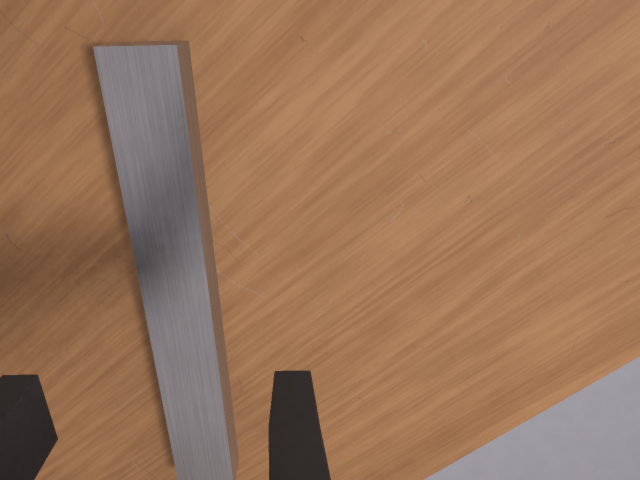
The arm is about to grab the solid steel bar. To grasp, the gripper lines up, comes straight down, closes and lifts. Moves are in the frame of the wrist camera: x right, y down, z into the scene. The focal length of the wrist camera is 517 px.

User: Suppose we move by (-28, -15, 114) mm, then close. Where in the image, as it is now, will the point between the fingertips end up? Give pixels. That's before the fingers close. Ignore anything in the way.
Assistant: (176, 293)

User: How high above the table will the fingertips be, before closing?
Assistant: 5 mm

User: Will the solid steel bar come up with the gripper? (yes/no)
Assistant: yes

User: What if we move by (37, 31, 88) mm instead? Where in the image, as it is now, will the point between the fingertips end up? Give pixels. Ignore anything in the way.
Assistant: (320, 412)

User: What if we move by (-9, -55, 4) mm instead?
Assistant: (130, 175)

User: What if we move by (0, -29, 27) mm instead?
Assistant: (191, 274)

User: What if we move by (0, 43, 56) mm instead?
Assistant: (212, 479)

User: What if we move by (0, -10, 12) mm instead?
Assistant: (176, 354)

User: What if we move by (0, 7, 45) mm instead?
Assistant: (204, 383)

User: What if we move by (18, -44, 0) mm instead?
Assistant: (240, 221)
